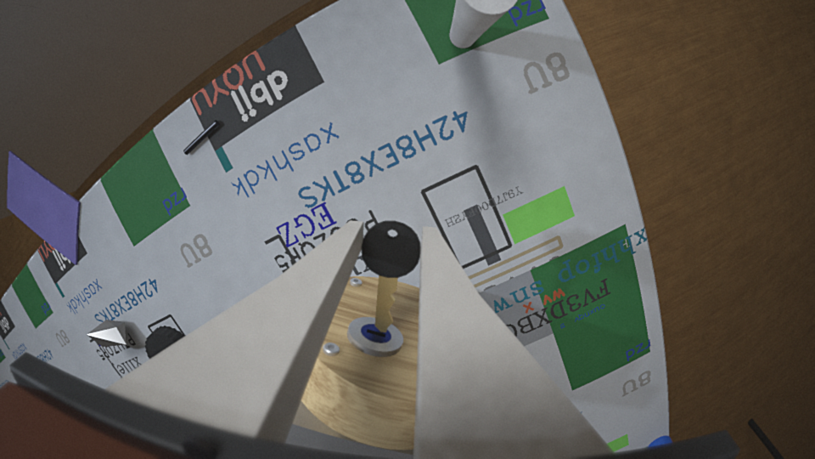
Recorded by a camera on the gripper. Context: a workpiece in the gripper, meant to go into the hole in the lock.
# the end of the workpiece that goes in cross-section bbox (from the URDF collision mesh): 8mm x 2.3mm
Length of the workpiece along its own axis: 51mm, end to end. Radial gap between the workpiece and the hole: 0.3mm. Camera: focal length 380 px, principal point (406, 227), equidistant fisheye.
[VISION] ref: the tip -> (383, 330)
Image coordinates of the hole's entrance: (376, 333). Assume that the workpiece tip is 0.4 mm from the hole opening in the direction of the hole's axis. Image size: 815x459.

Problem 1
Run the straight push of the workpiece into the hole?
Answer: Not yet. Tilt the workpiece's back end 10° right and 3° to the far side, pivoting on its tip. Move the workpiece 2.8 mm left and 3.2 mm to the near side. Then push it straight in.
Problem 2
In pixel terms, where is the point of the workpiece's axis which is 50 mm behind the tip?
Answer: (393, 225)
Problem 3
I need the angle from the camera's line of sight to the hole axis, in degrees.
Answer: 56°
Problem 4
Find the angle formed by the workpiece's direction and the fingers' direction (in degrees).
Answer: 88°
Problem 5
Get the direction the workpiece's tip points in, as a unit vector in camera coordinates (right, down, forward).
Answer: [-0.10, 0.93, 0.35]
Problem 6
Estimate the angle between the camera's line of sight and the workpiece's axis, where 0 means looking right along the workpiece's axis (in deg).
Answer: 54°
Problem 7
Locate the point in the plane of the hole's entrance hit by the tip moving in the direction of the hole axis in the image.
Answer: (383, 331)
